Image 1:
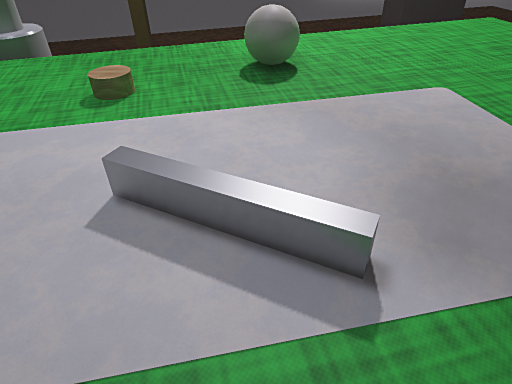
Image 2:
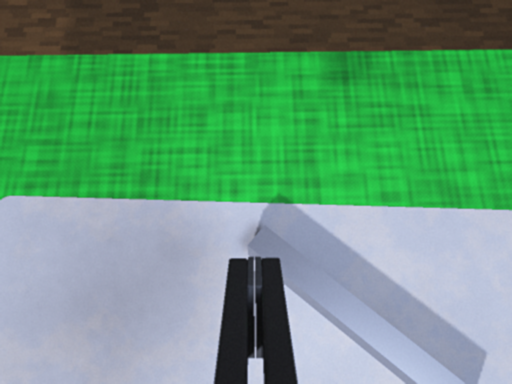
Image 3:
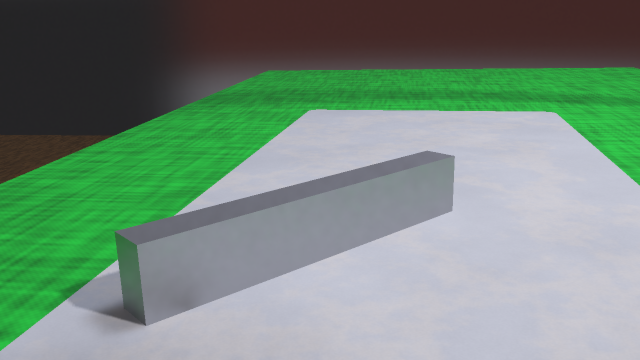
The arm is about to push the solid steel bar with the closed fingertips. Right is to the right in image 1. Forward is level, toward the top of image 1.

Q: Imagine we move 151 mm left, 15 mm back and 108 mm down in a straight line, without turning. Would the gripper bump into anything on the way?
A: No
